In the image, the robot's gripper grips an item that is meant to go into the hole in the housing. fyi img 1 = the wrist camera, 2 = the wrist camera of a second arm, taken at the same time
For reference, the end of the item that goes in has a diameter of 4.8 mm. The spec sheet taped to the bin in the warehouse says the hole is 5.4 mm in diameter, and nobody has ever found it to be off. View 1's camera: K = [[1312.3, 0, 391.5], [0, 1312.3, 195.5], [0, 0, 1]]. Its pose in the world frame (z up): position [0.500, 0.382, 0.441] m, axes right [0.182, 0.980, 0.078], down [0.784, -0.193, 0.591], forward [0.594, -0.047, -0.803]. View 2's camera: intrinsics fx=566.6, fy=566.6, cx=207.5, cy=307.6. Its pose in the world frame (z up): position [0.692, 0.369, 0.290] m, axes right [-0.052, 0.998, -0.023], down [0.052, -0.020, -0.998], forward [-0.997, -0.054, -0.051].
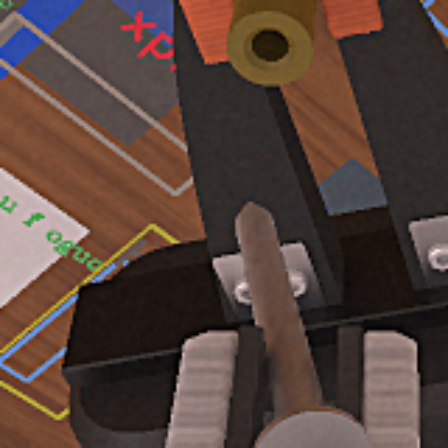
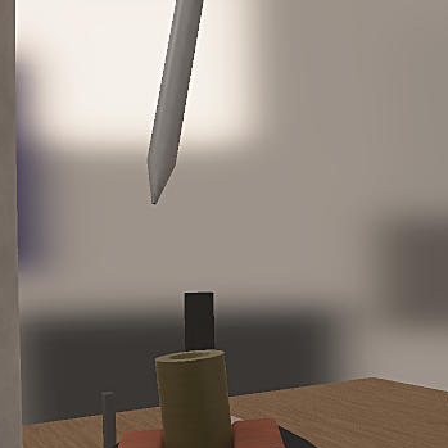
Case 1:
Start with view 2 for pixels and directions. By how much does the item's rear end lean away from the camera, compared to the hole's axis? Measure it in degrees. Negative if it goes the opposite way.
13
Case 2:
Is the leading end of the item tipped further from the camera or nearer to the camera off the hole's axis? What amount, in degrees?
nearer, 13°
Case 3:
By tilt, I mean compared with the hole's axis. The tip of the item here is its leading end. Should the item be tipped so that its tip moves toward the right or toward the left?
Its tip should move toward the right.
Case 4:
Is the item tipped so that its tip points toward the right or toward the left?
Its tip points toward the left.
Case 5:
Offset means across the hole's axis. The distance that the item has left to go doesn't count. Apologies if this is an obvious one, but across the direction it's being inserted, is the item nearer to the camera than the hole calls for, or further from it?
nearer
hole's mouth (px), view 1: [269, 49]
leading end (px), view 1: [249, 204]
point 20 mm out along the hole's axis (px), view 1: [258, 129]
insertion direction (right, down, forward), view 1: [0.00, -0.61, 0.79]
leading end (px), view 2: [154, 203]
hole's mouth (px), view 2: [189, 355]
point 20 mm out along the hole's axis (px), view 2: [177, 243]
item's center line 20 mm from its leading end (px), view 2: [173, 93]
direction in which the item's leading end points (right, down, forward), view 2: [-0.15, 0.97, -0.18]
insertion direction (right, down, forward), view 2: [0.10, 0.99, 0.05]
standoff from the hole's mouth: 26.5 mm
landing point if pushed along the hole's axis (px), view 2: [171, 363]
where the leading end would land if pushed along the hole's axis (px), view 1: [265, 93]
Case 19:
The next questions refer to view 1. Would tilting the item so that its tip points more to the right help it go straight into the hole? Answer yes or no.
yes
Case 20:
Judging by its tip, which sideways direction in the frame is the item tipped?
Left
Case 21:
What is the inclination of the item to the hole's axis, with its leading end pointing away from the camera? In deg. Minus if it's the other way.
18
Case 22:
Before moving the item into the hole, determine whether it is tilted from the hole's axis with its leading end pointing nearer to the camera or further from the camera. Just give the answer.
further
